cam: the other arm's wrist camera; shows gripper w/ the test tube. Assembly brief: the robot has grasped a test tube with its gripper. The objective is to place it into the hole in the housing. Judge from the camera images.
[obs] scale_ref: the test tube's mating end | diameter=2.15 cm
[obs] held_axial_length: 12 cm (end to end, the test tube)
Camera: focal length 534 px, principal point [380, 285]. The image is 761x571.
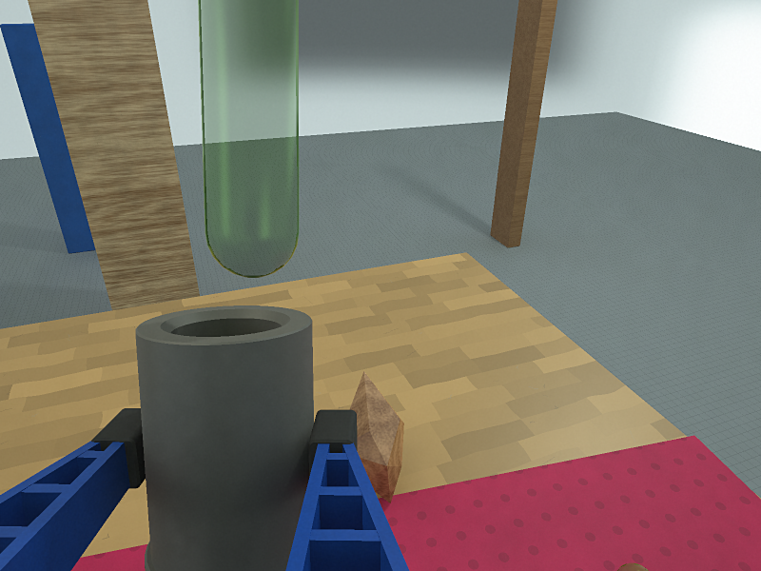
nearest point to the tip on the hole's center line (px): [225, 279]
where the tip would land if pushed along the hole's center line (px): [255, 317]
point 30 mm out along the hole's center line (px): [221, 191]
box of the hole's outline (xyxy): [169, 310, 281, 334]
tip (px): [253, 276]
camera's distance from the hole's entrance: 13.0 cm
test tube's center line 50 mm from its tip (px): [250, 55]
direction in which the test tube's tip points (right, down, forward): [-0.02, 0.99, 0.16]

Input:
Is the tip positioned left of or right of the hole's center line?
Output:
right

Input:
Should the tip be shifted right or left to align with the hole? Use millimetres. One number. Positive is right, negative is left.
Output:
-6.4
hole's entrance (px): [227, 321]

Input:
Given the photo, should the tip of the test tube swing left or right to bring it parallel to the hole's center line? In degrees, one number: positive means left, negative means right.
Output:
-1

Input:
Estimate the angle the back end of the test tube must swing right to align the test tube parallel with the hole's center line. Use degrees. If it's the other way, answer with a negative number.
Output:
-1

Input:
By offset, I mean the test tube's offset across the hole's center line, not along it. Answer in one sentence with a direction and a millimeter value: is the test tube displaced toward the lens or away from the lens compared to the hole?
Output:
It is displaced 2.5 mm away from the lens.

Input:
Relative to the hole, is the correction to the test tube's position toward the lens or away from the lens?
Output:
Toward the lens
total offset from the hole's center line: 6.9 mm
